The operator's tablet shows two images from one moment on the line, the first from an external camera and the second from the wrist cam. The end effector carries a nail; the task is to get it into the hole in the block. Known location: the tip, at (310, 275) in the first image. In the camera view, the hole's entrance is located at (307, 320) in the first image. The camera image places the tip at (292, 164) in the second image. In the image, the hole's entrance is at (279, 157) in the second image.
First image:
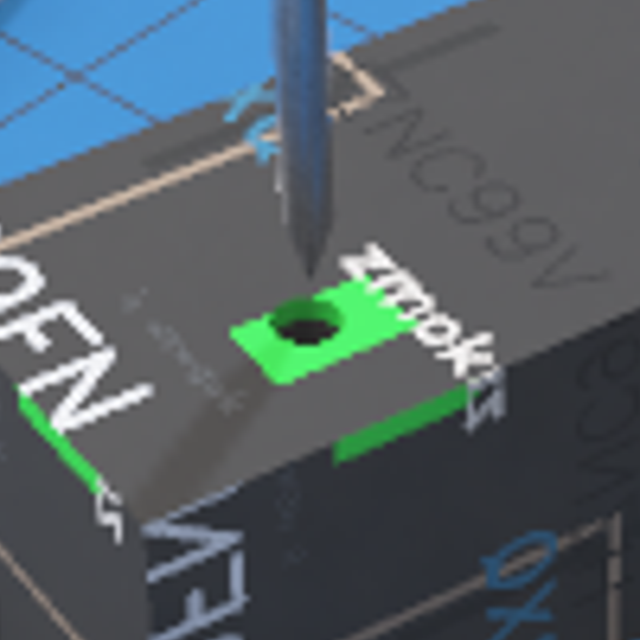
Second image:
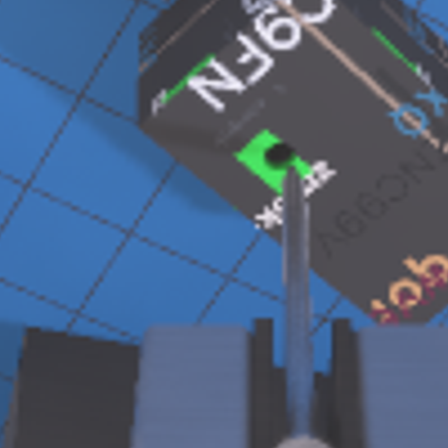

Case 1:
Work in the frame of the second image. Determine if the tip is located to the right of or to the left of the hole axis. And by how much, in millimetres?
2 mm right

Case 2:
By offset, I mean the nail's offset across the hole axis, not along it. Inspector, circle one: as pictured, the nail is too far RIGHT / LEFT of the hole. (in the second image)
Right

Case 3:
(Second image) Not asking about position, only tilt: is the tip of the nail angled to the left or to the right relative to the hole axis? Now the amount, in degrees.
4° right

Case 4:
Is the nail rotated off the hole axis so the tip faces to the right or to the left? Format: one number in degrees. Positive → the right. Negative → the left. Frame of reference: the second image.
4

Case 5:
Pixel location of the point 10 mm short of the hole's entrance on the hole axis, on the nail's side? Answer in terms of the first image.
(303, 205)

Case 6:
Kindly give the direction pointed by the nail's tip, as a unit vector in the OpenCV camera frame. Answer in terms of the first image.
[0.01, 0.74, 0.67]

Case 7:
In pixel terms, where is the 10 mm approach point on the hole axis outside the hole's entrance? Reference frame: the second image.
(284, 191)

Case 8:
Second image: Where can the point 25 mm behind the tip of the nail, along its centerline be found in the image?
(295, 257)

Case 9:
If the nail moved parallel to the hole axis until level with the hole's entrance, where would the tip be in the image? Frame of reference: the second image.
(290, 156)

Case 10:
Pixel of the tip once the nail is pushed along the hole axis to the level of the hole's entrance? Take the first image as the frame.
(311, 304)

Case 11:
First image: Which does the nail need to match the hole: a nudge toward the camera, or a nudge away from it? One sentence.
It needs a nudge toward the camera.

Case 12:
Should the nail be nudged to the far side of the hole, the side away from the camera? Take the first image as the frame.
No
